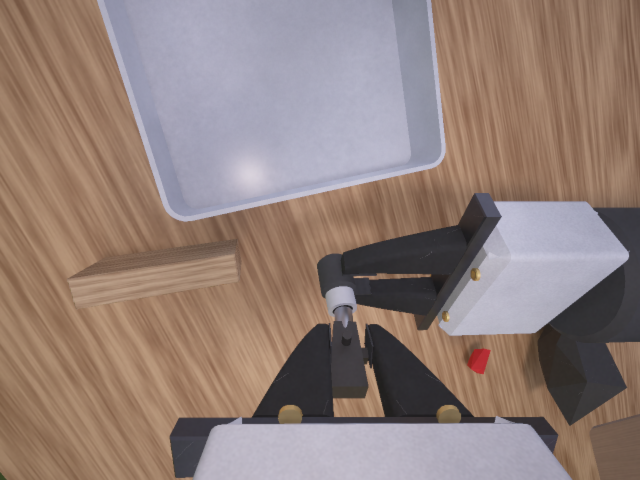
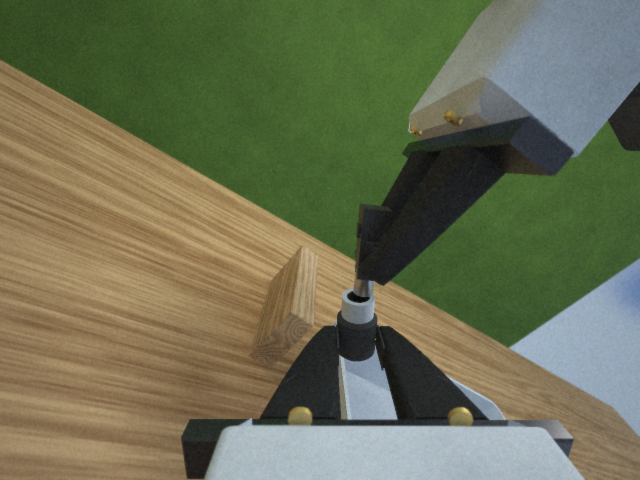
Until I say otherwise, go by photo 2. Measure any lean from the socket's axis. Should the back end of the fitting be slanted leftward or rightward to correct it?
It should be slanted leftward.

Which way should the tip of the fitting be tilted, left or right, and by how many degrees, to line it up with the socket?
Right, 5 degrees

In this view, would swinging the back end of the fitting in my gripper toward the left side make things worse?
No

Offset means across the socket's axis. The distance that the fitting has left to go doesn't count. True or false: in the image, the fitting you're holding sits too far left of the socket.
False

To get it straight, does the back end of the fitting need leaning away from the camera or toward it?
Toward the camera
